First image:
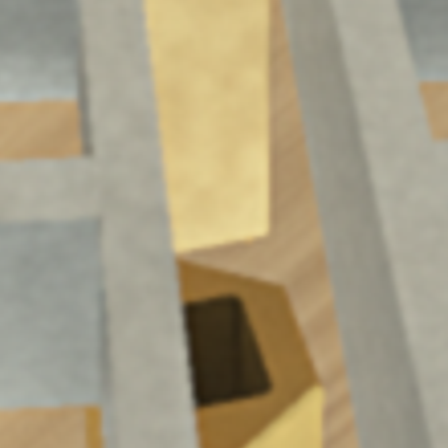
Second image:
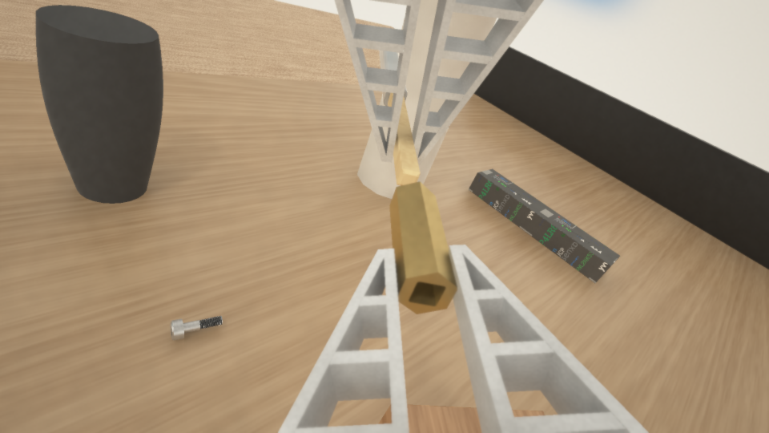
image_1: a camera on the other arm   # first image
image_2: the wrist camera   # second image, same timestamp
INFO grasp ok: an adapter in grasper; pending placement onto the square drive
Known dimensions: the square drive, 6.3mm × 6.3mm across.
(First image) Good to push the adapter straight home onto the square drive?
Yes. It's lined up and straight, so push it straight on.
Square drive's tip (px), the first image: (194, 211)
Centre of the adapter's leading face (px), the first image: (198, 352)
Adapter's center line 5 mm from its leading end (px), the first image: (199, 410)
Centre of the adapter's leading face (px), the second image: (412, 200)
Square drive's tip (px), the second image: (408, 180)
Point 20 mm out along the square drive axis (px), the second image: (414, 217)
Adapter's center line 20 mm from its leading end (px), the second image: (418, 243)
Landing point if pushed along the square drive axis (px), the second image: (408, 180)
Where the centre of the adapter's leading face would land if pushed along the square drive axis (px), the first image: (196, 211)
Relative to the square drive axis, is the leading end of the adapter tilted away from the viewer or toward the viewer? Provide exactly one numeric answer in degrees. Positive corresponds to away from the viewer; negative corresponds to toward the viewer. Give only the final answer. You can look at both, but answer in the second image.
0
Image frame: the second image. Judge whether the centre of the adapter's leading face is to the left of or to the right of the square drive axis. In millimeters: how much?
0.1 mm right
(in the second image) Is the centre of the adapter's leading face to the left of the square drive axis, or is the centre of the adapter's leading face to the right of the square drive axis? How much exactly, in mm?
0.1 mm right
